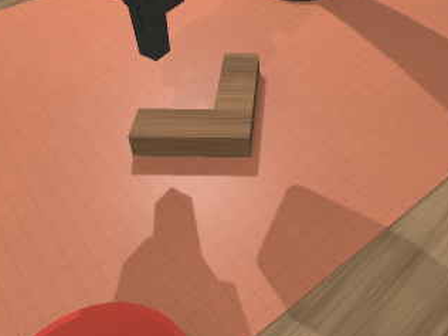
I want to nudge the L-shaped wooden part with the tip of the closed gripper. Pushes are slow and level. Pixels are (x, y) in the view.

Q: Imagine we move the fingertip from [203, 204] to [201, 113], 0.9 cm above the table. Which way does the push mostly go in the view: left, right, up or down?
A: up

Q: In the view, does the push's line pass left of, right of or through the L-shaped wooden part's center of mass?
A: Left of it

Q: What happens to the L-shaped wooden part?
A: It slides, and turns clockwise by about 20° (seen from above).
